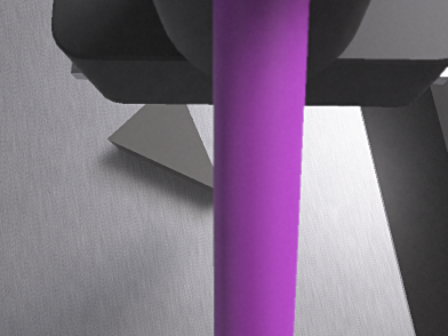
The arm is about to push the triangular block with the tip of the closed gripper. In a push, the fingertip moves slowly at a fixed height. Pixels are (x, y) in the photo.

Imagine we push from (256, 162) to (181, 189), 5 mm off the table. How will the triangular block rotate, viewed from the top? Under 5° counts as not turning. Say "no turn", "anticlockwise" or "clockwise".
clockwise
